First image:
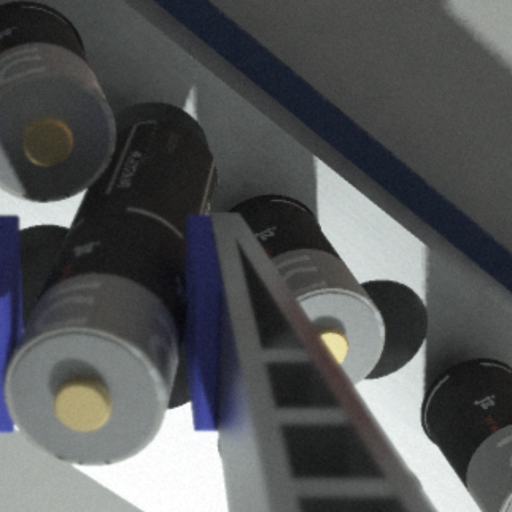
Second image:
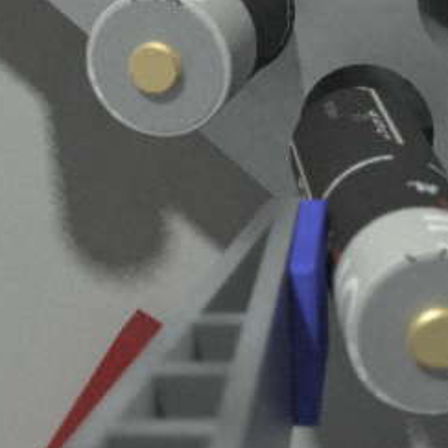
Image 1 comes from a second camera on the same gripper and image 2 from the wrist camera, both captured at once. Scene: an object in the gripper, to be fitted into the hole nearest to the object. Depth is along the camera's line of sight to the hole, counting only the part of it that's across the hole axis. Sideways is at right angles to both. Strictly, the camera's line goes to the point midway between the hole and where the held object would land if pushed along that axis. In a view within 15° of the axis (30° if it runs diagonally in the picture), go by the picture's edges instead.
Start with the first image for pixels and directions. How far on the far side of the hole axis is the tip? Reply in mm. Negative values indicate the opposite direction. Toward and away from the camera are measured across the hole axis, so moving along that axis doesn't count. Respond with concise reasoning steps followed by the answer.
The first image: tip at x=158, y=175, hole at x=148, y=160
The second image: tip at x=355, y=151, hole at x=366, y=130
Let g be the gap along the axis, d the offset away from the first image's camera, and s the offset to the right in the first image
s ≈ 0.2 mm
In the first image it looks 2.2 mm out along the axis: 0.41 g + 0.91 d = 2.2
In the second image it looks 2.5 mm out along the axis: 0.34 g - 0.52 d + 0.78 s = 2.5
Solving: g = 6.3 mm, d = -0.4 mm
Answer: -0.4

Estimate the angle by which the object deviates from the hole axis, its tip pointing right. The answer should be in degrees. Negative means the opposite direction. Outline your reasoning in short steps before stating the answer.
Tip at x=158, y=175
50 mm back along its center line: x=83, y=399
If it were straight, that would be at x=268, y=394
The difference has a component of 167.7 px left
At about 11.61 px/mm, that's 167.7 / 11.61 = 14.4 mm
Its rear end leans asin(14.4 / 50) = 17° that way, so its tip points right
Answer: 17
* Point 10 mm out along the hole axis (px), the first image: x=164, y=191
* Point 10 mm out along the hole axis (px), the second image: x=348, y=157
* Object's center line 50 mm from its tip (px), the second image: x=438, y=334
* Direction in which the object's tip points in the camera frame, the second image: [-0.16, -0.33, 0.93]
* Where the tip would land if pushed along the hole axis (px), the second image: x=366, y=134
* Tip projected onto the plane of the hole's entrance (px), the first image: x=148, y=156

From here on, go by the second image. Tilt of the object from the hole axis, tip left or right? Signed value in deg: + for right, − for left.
-18
